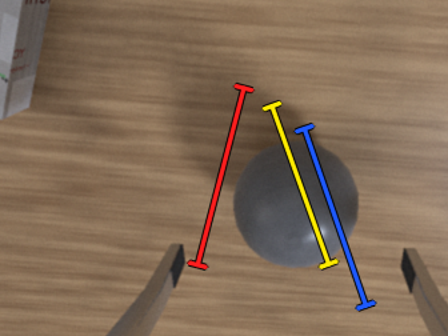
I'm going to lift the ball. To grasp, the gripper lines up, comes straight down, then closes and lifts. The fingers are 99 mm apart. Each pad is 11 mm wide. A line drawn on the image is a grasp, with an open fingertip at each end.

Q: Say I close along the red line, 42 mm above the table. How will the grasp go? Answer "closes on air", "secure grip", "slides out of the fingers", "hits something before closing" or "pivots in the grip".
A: closes on air
